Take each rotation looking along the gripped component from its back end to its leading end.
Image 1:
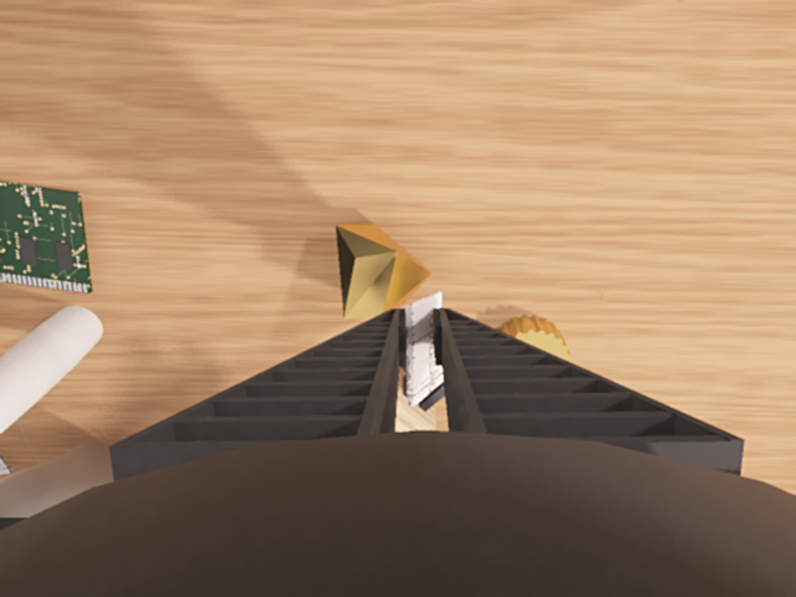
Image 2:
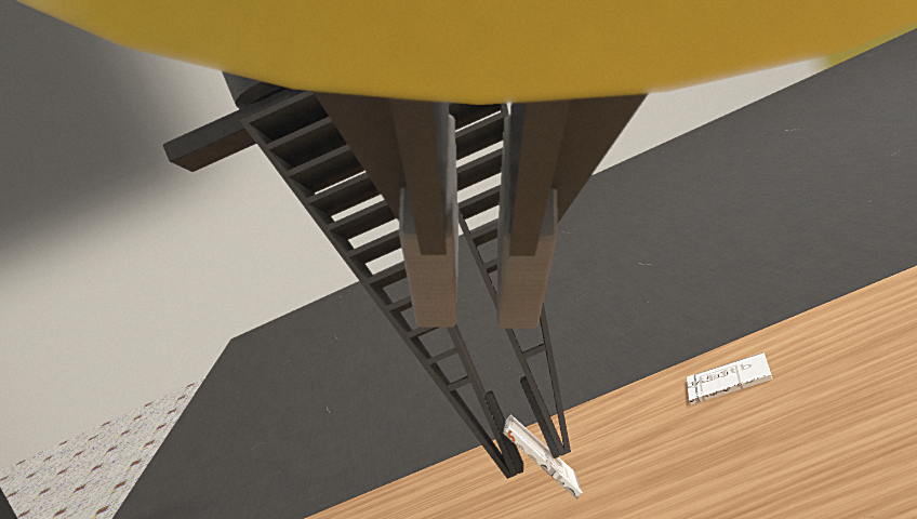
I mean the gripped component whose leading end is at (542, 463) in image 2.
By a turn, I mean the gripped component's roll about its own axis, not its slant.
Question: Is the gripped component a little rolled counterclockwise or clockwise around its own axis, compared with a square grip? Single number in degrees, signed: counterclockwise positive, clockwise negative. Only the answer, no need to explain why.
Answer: -25

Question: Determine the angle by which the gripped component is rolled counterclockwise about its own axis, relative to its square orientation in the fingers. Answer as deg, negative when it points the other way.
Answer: -25
